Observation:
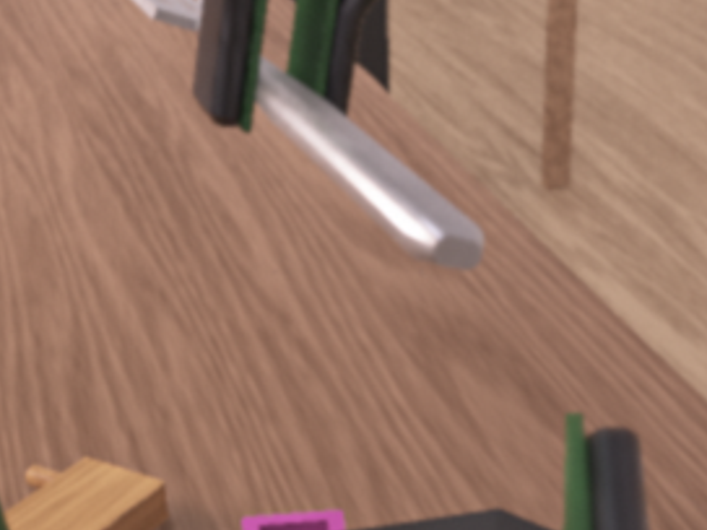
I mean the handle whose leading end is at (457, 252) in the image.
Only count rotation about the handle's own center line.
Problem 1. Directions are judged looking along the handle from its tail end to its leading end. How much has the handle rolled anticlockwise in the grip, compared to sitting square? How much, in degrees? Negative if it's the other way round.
9
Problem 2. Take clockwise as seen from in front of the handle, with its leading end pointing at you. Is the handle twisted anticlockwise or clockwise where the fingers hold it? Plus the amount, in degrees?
clockwise, 9°
